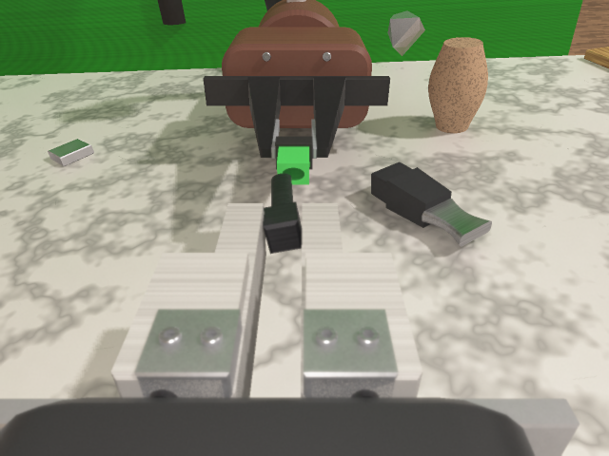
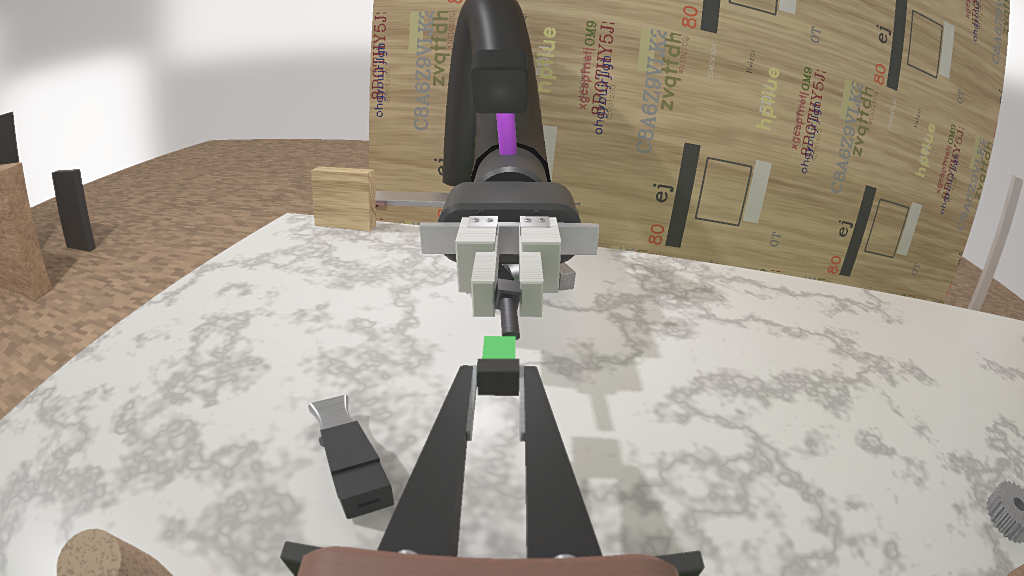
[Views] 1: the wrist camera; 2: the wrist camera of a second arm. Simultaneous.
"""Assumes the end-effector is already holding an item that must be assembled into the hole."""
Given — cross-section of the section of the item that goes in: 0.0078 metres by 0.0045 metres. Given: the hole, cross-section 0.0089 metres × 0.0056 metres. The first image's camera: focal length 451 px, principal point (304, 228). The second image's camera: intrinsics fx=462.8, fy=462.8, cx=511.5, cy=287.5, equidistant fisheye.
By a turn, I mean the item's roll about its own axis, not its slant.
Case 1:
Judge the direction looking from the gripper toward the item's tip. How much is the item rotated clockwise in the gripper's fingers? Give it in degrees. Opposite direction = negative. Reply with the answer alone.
-10
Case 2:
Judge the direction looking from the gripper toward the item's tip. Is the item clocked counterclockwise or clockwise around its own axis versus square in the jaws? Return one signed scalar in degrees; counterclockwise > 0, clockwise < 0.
10
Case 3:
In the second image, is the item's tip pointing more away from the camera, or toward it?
toward
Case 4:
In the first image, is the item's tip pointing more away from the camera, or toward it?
away
